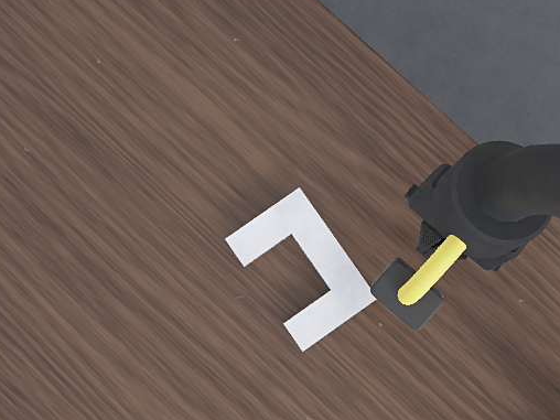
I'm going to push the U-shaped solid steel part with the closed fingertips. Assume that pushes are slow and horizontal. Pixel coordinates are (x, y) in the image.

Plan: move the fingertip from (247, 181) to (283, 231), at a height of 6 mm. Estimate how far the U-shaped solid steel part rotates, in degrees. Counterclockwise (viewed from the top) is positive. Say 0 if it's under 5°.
0
